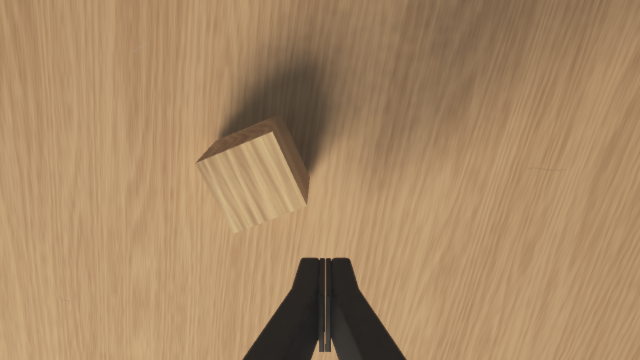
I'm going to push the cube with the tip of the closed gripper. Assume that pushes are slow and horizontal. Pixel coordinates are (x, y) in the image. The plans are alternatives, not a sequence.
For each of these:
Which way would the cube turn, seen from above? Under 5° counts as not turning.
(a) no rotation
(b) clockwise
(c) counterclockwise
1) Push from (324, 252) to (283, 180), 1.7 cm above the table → c
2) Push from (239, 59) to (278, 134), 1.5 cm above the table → b
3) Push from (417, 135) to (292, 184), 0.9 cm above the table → b
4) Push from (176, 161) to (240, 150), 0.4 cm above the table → b
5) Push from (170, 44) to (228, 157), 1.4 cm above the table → c
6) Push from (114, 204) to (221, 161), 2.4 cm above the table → b
